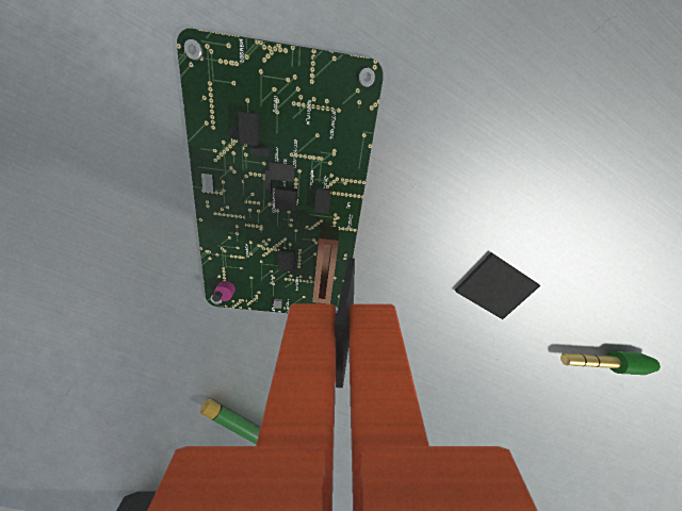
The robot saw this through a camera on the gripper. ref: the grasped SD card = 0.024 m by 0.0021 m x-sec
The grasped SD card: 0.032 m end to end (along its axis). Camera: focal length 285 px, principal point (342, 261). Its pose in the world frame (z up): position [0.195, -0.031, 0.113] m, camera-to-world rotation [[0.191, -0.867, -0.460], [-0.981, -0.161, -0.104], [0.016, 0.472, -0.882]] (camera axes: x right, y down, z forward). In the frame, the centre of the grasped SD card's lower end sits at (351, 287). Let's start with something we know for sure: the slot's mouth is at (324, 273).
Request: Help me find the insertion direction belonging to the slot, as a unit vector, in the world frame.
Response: [0.00, 0.00, -1.00]
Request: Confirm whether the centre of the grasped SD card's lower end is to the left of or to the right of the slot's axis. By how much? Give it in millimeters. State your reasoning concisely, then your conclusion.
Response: Leading end at (351, 287), slot at (324, 273)
Gap along the axis ≈ 12.4 mm
Pushed straight in, it lands at (349, 269)
Its miss has a component of 25.1 px to the right
Scale that way ≈ 2.54 px/mm
Offset = 25.1 / 2.54 = 9.9 mm
Final answer: 9.9 mm right
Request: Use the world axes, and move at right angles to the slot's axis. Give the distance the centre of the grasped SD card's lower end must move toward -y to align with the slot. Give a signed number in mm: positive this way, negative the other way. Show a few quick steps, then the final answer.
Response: Move to the right ≈ -9.9 mm, along [0.18, -0.98, 0.00]
Move away from the viewer ≈ 1.6 mm, along [-0.98, -0.18, 0.00]
y: -9.9 × -0.98 + 1.6 × -0.18 = 9.4 mm
Final answer: -9.4
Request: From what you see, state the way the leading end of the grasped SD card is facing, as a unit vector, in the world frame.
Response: [0.06, -0.13, -0.99]
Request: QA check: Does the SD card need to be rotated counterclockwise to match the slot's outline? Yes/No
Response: No
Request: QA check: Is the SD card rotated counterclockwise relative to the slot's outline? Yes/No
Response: Yes
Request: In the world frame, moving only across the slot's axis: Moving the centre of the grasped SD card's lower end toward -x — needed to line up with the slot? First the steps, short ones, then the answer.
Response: Move to the right ≈ -9.9 mm, along [0.18, -0.98, 0.00]
Move away from the viewer ≈ 1.6 mm, along [-0.98, -0.18, 0.00]
x: -9.9 × 0.18 + 1.6 × -0.98 = -3.4 mm
Final answer: yes
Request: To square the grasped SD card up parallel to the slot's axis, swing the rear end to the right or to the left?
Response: right
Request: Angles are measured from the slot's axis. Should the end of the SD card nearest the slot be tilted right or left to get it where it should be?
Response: left
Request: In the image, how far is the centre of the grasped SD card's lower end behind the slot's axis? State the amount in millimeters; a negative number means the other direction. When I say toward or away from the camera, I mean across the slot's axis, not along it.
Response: -1.6
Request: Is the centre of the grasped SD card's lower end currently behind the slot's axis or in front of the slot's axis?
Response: in front
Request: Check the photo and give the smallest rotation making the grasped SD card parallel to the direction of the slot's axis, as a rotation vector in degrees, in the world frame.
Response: [8, 3, 0]
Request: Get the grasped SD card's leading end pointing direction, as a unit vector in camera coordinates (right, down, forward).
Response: [0.13, -0.50, 0.86]
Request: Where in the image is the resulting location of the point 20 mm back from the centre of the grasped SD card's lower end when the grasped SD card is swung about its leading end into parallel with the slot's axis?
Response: (354, 324)
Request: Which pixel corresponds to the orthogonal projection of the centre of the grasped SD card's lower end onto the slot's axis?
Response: (323, 291)
